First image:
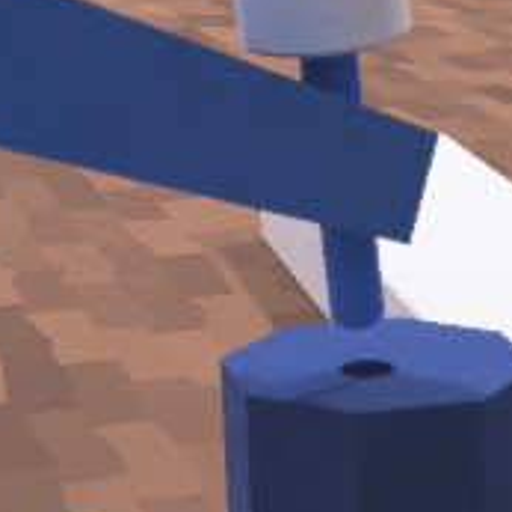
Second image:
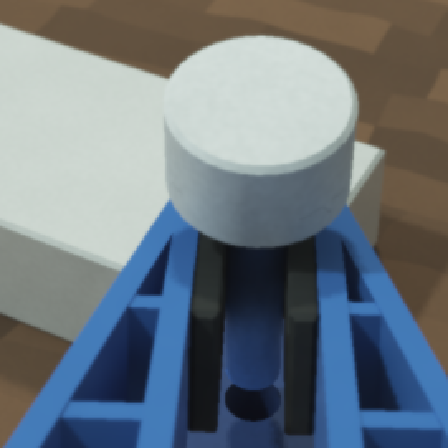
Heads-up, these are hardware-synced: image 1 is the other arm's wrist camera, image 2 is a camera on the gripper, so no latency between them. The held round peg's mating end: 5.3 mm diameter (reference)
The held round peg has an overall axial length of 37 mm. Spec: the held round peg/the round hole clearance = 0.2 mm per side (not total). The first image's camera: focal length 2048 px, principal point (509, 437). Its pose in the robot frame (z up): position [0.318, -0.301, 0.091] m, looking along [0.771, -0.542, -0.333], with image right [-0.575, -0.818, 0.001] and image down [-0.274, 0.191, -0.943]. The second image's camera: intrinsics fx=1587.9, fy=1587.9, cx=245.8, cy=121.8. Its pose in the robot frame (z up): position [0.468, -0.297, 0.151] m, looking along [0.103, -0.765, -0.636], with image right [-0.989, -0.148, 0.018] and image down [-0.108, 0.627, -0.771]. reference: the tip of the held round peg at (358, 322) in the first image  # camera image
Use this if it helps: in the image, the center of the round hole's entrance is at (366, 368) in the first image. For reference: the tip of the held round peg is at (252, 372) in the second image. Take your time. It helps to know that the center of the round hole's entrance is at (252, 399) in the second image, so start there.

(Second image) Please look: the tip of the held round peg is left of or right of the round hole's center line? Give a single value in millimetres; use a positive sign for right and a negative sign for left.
-0.1
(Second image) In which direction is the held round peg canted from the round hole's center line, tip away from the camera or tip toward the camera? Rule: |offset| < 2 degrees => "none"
Away
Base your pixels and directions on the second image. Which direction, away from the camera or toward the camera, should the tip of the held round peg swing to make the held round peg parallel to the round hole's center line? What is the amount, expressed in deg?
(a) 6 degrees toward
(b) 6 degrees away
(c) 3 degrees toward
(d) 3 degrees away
a
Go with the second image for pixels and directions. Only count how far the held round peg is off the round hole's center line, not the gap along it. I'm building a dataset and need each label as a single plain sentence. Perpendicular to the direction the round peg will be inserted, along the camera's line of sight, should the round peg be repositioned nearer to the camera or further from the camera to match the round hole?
It should be repositioned further from the camera.
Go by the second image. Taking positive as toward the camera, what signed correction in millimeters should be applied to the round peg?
-0.8 mm
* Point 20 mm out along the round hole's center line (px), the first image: (362, 163)
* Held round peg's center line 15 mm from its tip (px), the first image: (341, 170)
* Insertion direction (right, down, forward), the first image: [0.00, 0.94, 0.33]
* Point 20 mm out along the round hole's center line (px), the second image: (257, 252)
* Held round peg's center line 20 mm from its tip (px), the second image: (256, 236)
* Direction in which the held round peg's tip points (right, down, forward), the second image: [-0.01, 0.70, 0.71]
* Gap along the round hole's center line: 4.8 mm
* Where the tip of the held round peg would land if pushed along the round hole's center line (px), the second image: (251, 405)
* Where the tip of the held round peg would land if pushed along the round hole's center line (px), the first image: (360, 370)
